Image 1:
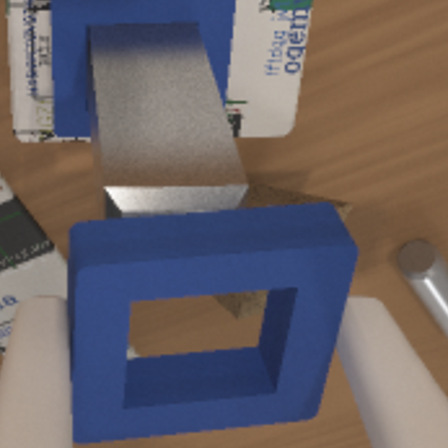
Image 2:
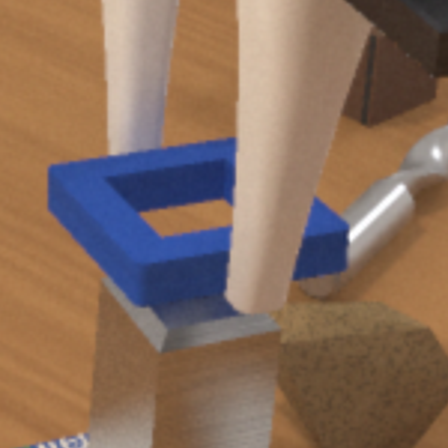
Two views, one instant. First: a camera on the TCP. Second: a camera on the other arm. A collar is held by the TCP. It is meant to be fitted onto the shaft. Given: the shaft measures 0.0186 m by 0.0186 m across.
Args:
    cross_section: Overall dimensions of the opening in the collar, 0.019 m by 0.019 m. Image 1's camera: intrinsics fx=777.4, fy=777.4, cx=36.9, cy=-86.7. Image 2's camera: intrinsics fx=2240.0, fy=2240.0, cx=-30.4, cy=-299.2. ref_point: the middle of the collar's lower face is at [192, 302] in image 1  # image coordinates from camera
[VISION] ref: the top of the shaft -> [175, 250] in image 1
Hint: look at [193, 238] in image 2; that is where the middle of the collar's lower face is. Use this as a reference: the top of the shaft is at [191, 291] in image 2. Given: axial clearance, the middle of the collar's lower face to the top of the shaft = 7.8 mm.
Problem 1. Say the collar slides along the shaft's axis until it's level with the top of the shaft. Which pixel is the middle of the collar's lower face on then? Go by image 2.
[188, 287]

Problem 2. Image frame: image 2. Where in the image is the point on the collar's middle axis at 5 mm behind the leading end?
[194, 204]

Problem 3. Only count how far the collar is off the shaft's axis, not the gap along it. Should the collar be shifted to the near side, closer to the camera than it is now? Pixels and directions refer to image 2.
Yes

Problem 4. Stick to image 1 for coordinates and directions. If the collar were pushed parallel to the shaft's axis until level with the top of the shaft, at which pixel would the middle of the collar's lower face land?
[181, 250]

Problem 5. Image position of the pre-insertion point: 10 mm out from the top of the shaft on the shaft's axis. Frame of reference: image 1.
[189, 318]

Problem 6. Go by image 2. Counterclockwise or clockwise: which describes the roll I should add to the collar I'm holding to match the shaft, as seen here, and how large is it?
Counterclockwise, 2°.

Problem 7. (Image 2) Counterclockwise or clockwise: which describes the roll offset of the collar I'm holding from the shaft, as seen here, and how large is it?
Clockwise, 2°.

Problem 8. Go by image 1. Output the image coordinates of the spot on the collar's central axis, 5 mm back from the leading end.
[204, 340]

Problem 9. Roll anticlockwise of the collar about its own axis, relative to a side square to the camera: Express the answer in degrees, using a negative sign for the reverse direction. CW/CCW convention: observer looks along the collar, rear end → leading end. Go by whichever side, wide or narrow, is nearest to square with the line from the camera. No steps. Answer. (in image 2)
27

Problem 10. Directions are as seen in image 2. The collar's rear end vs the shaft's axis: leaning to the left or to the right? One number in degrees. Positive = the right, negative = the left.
-3

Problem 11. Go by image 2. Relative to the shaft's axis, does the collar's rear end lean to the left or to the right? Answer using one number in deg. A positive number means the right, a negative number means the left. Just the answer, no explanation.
-3

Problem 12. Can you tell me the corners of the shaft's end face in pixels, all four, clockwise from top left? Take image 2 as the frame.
[120, 271], [213, 254], [263, 310], [167, 329]

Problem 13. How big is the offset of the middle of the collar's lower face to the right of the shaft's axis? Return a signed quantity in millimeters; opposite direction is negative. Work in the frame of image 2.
-0.4

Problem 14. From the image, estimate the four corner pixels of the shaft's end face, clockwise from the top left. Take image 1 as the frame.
[121, 211], [235, 208], [226, 286], [119, 288]

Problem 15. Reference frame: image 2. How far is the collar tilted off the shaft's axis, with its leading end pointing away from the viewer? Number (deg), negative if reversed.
-5

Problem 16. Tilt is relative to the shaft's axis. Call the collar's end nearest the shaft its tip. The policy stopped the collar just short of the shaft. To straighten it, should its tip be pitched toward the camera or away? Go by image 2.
Its tip should be pitched away from the camera.

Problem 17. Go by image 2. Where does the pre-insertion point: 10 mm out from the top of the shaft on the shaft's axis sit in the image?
[197, 227]

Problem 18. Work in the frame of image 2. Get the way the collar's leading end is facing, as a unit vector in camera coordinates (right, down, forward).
[-0.01, 0.97, 0.23]

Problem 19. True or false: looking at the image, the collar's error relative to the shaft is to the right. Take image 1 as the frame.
True

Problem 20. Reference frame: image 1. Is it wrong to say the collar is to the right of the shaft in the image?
No
